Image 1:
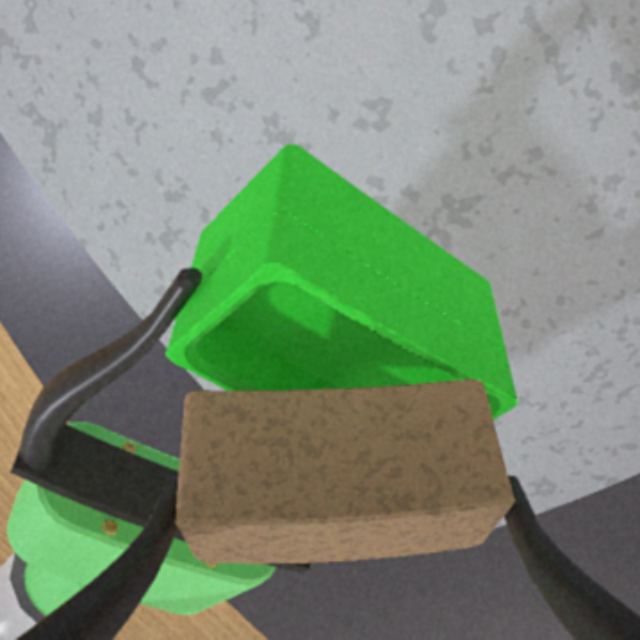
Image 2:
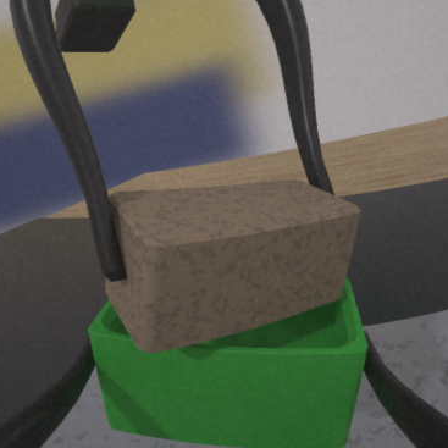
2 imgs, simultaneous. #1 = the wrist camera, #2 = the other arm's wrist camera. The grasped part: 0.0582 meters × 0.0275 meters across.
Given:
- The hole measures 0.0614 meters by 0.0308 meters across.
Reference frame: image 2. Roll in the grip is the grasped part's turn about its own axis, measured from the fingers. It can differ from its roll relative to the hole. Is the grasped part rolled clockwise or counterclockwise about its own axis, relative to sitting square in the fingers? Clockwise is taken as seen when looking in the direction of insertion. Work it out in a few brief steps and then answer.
Across its leading end, its midline runs from [122, 319] to [310, 278]
Square in the fingers, that would run from [125, 323] to [307, 275]
So it's rolled about 3° clockwise
=> Clockwise
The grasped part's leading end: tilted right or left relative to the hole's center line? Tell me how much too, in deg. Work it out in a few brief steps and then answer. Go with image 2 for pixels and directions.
Leading end at [228, 299]
20 mm back along its center line: [238, 231]
If it were straight, that would be at [228, 230]
The difference has a component of 10.3 px right
At about 4.17 px/mm, that's 10.3 / 4.17 = 2.5 mm
Its tail end leans asin(2.5 / 20) = 7° that way, so its leading end points left
=> 7° left
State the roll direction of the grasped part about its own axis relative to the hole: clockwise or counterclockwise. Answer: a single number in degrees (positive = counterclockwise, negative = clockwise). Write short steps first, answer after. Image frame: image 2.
Across its leading end, its midline runs from [122, 319] to [310, 278]
Matched to the hole, that would run from [123, 278] to [337, 312]
So it's rolled about 38° counterclockwise
=> 38
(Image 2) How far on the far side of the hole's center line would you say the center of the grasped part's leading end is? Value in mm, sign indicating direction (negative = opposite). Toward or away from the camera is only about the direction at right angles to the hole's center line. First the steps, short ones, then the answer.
Image 2: leading end at [228, 299], hole at [230, 307]
Image 1: leading end at [334, 420], hole at [349, 389]
Let g be the gap along the axis, d the offset away from image 2's camera, and s the offset to the right in image 2
s ≈ -0.6 mm
In image 2 it looks 2.1 mm out along the axis: 0.83 g + 0.56 d = 2.1
In image 1 it looks 6.6 mm out along the axis: 0.81 g - 0.48 d + 0.33 s = 6.6
Solving: g = 5.7 mm, d = -4.6 mm
=> -4.6
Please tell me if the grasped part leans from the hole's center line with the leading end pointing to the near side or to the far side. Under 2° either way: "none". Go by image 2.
none
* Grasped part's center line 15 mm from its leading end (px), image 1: [340, 485]
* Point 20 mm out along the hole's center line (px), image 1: [349, 472]
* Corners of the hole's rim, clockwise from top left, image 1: [185, 357], [276, 281], [500, 406], [402, 460]
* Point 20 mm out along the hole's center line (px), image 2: [230, 243]
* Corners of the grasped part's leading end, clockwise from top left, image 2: [106, 290], [283, 259], [341, 298], [143, 355]
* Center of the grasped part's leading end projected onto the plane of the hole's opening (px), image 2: [228, 317]
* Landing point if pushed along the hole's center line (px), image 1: [335, 398]
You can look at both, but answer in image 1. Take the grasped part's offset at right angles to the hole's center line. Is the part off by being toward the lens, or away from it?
Away from the lens, 3.5 mm.
